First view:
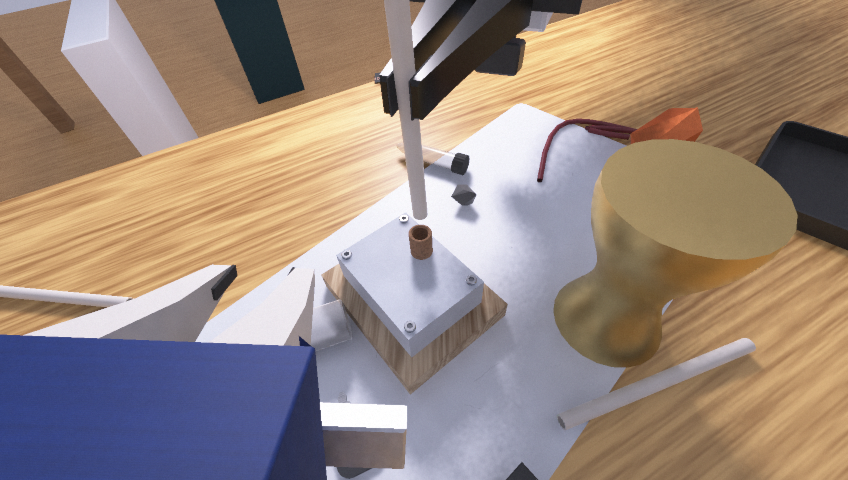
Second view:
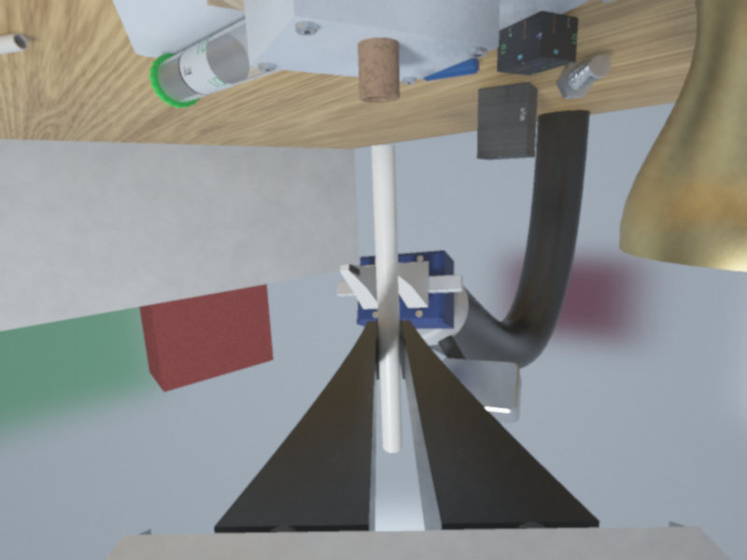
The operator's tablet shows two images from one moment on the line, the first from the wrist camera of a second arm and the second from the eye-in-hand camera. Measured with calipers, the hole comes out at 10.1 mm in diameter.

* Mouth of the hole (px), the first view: (420, 232)
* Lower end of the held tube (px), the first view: (420, 214)
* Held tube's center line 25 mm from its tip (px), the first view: (417, 184)
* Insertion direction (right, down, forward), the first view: [0.07, 0.63, 0.77]
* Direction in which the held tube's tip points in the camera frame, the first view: [0.08, 0.59, 0.80]
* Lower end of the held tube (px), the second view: (383, 145)
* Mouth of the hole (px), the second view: (379, 99)
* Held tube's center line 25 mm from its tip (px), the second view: (385, 212)
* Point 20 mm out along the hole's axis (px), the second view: (381, 155)
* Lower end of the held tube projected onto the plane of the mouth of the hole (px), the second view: (382, 98)
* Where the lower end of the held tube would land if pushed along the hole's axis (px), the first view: (421, 232)

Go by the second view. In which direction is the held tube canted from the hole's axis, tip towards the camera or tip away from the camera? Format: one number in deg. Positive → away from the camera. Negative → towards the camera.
-3

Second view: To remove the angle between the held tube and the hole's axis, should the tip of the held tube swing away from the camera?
Yes

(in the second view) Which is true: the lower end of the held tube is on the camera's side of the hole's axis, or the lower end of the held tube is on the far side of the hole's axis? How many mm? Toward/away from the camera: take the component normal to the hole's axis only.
1 mm to the camera's side

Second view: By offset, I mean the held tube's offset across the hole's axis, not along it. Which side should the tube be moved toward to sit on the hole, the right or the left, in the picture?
left
